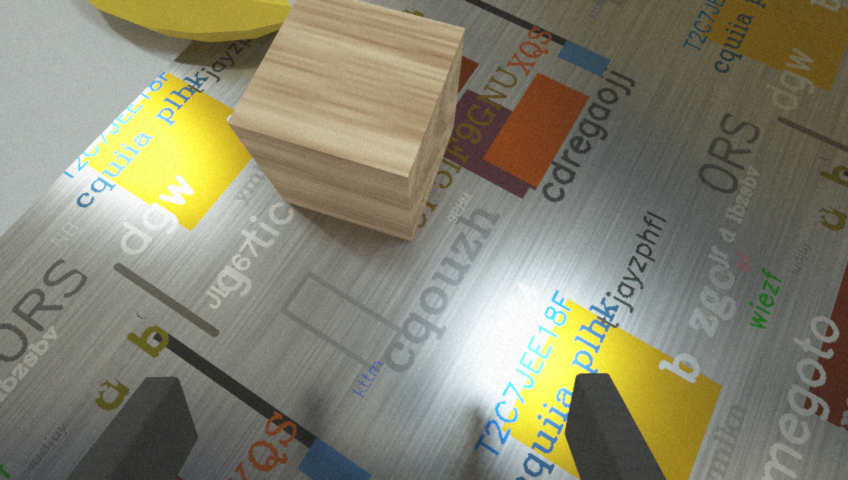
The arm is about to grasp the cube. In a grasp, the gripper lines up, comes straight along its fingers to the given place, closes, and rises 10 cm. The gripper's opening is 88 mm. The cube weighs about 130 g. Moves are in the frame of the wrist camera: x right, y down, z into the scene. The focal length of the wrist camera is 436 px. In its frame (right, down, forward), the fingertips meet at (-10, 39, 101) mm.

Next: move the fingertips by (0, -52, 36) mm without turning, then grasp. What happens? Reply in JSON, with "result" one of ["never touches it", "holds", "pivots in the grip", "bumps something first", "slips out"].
{"result": "slips out"}

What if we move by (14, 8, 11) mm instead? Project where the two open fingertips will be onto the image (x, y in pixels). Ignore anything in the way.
(266, 423) and (607, 420)

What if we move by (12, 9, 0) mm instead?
(243, 448) and (622, 445)

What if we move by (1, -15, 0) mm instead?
(195, 342) and (574, 338)
